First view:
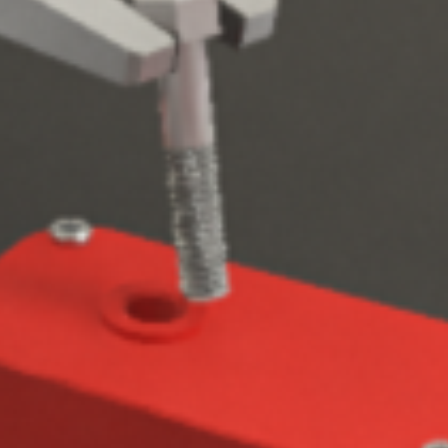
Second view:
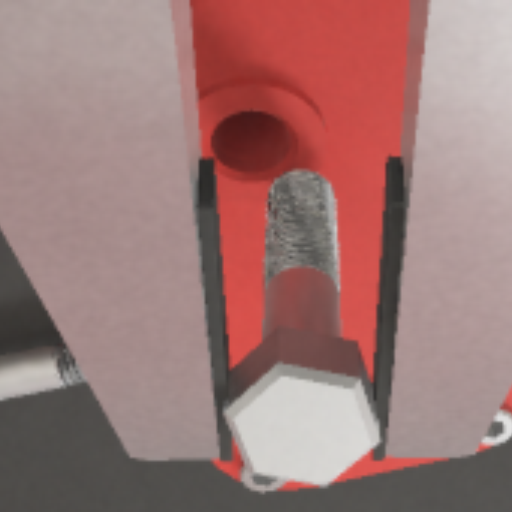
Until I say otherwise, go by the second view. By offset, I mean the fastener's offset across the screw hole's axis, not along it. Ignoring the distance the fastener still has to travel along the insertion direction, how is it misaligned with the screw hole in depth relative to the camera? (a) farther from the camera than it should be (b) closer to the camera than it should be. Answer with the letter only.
a

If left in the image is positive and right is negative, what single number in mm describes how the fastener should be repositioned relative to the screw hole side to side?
+4 mm

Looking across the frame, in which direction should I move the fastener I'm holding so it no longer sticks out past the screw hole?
To the left.

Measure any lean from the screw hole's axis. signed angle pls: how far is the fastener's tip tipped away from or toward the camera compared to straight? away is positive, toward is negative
+11°

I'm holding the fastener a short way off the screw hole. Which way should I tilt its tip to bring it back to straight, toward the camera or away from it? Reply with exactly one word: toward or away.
toward

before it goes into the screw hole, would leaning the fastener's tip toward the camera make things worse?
no
